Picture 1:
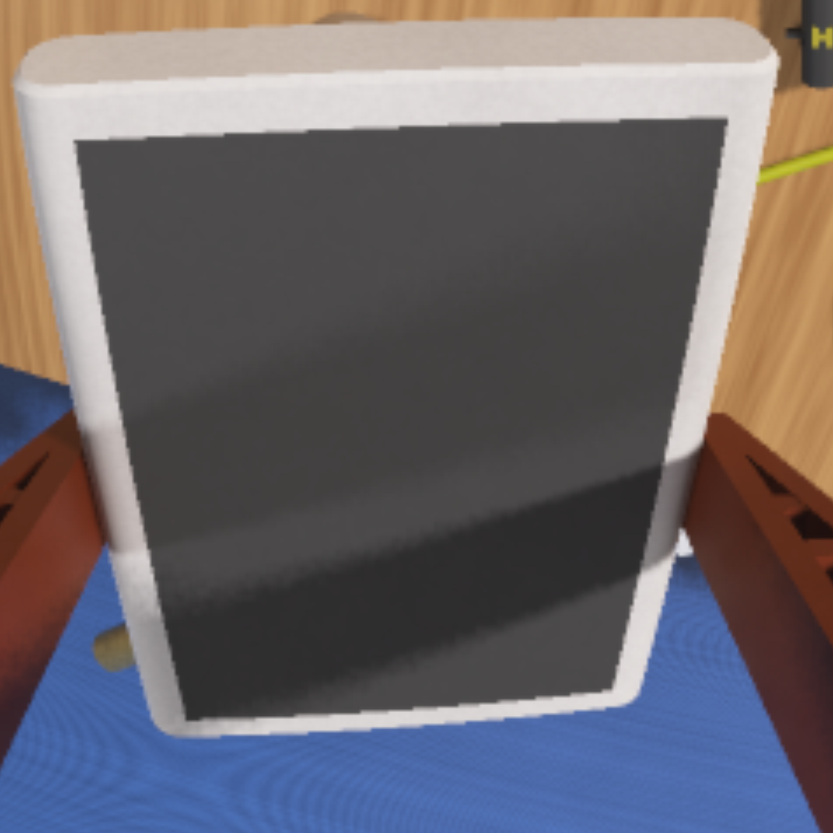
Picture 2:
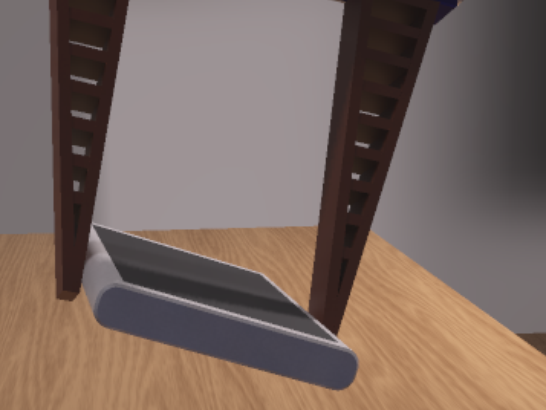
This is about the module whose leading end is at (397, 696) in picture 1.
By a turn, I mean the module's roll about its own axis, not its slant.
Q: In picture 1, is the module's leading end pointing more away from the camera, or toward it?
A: Away
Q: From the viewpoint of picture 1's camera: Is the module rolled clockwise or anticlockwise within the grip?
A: Anticlockwise
